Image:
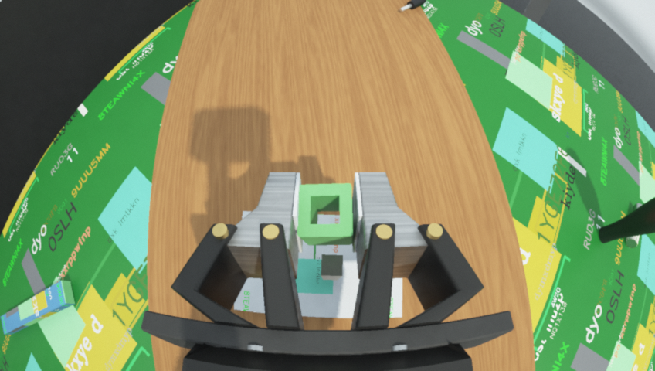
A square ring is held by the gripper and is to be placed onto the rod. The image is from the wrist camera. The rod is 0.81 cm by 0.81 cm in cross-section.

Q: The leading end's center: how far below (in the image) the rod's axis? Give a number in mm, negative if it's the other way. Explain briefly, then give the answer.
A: Leading end at (329,223), rod at (332,265)
Gap along the axis ≈ 3.1 mm
Pushed straight on, it lands at (329,224)
Its miss has a component of 40.4 px toward the top of the picture
Scale that way ≈ 2.54 px/mm
Offset = 40.4 / 2.54 = 15.9 mm
Answer: -15.9

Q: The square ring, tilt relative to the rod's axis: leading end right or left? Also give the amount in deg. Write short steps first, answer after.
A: Leading end at (329,223)
20 mm back along its center line: (324,209)
If it were straight, that would be at (330,208)
The difference has a component of 5.2 px left
At about 3.18 px/mm, that's 5.2 / 3.18 = 1.6 mm
Its top leans asin(1.6 / 20) = 5° that way, so its leading end points right
Answer: Right, 5 deg

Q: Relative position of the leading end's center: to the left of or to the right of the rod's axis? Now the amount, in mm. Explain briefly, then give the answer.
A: Leading end at (329,223), rod at (332,265)
Gap along the axis ≈ 3.1 mm
Pushed straight on, it lands at (329,224)
Its miss has a component of 2.3 px left
Scale that way ≈ 2.59 px/mm
Offset = 2.3 / 2.59 = 0.9 mm
Answer: Left, 0.9 mm

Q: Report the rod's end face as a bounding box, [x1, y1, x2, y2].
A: [320, 254, 343, 276]

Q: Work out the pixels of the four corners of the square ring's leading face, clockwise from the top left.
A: (307,202), (351,201), (352,244), (307,245)

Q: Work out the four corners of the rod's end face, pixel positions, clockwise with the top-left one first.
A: (321,254), (343,255), (342,276), (320,275)

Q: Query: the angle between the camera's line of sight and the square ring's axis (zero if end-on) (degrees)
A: 13 deg

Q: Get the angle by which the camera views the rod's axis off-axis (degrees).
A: 5 deg

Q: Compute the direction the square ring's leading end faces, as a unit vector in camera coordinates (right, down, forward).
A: [0.08, 0.34, 0.94]

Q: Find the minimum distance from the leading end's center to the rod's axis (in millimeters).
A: 15.9 mm
